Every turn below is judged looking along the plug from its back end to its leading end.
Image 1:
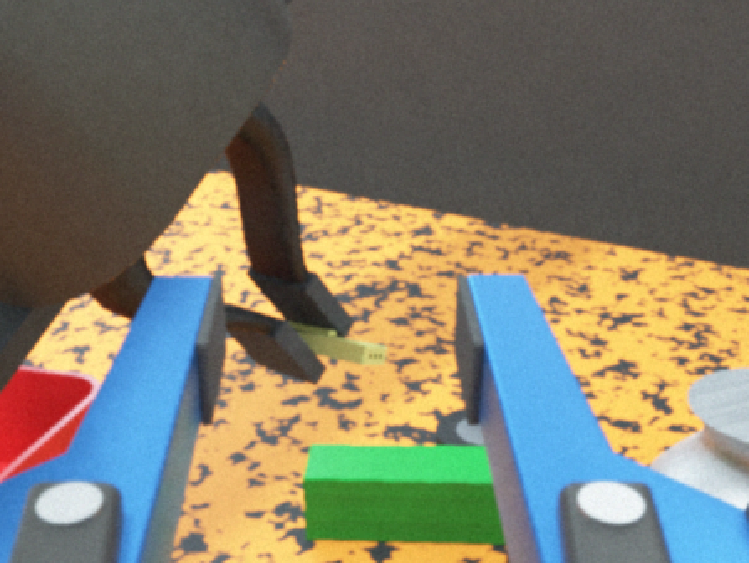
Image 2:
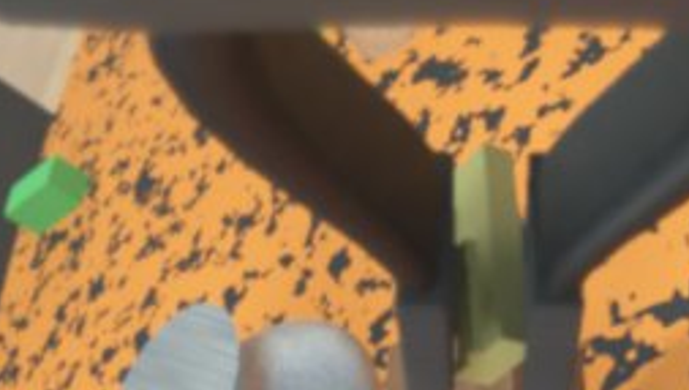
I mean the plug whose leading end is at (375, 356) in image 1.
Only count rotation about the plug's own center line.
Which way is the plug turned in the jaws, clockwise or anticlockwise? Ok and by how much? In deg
Clockwise, 31.2°
